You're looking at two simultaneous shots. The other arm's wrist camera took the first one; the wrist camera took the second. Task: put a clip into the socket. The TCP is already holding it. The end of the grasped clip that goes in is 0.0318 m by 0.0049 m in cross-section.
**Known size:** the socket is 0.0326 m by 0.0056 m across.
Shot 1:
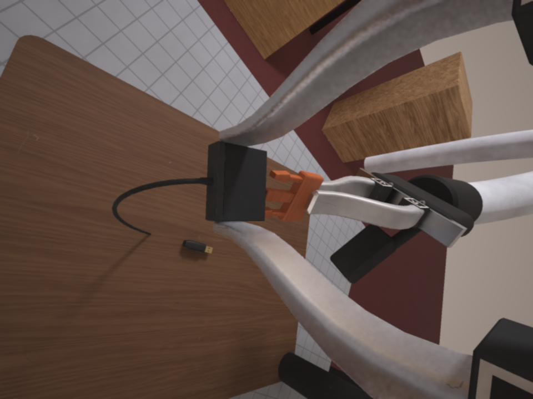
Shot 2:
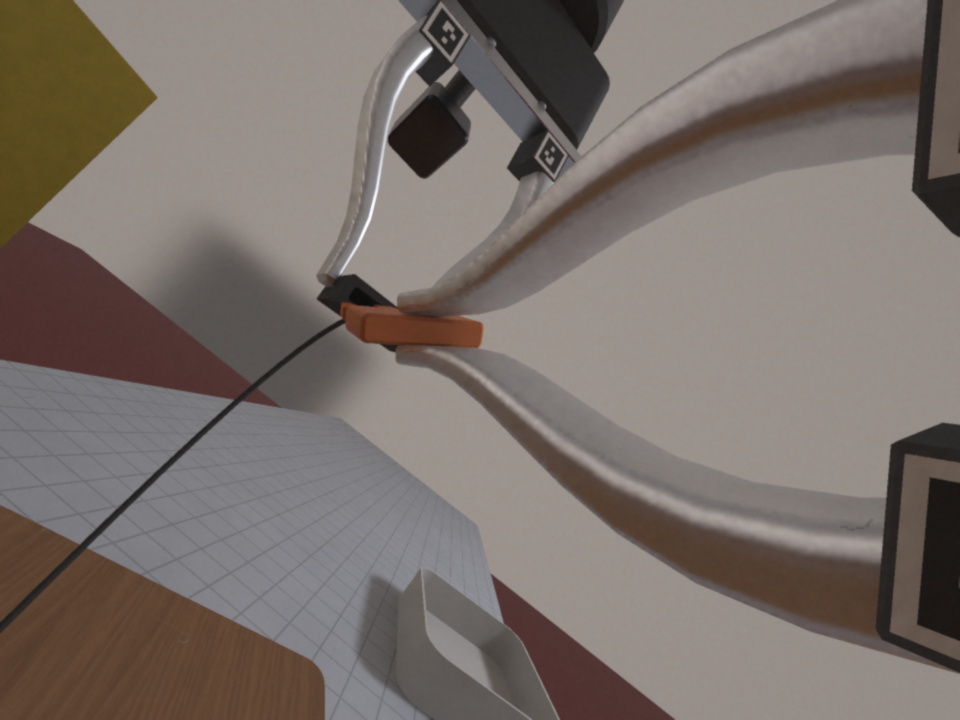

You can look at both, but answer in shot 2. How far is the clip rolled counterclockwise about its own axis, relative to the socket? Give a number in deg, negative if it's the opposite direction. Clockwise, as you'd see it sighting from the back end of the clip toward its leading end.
32
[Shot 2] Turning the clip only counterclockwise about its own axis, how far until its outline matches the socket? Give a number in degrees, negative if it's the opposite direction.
-32
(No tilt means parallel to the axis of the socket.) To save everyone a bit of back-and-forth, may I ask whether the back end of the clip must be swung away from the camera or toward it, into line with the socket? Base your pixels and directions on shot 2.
Away
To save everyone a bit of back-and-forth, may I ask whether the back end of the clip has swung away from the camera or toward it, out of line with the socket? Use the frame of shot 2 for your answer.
Toward
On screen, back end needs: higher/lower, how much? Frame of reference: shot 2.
Higher, 5°
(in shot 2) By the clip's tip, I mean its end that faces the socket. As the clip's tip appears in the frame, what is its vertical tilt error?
Tip tilted up
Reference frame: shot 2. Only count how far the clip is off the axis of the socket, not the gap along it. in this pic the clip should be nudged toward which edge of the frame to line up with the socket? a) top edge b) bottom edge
b
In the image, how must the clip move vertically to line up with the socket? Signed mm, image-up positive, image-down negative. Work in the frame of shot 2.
-2.1 mm
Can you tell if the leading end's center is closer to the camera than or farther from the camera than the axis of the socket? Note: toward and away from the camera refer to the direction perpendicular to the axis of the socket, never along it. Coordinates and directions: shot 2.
Closer
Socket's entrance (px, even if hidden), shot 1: [259, 186]
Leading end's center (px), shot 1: [263, 193]
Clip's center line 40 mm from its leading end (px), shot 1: [304, 197]
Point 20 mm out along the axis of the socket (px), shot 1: [285, 188]
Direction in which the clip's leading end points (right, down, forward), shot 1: [-0.72, -0.05, -0.69]
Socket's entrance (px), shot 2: [387, 319]
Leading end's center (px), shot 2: [381, 312]
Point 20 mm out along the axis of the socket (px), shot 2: [408, 322]
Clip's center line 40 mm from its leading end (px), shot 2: [420, 329]
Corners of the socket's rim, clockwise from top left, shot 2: [356, 285], [423, 337], [415, 349], [347, 298]
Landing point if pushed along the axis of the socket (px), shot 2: [378, 312]
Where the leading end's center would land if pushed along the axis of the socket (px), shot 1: [259, 193]
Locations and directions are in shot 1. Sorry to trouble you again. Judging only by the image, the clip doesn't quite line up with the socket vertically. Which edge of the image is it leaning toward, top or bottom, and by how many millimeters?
Bottom, 4.2 mm
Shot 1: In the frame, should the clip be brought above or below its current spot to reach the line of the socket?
Above
